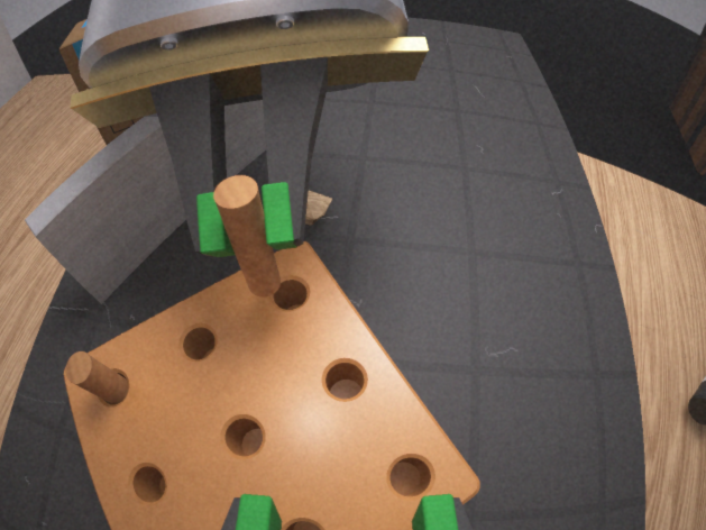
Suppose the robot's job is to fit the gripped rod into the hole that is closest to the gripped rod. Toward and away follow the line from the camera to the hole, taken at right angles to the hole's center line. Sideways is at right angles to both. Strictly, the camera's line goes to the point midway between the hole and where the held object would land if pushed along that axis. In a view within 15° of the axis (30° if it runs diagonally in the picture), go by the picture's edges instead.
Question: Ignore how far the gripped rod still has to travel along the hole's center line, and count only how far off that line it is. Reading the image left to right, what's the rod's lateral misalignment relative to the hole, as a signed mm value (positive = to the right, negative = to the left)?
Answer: -7 mm

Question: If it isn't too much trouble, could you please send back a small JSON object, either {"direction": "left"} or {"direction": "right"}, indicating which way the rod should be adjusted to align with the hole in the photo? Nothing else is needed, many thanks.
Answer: {"direction": "right"}
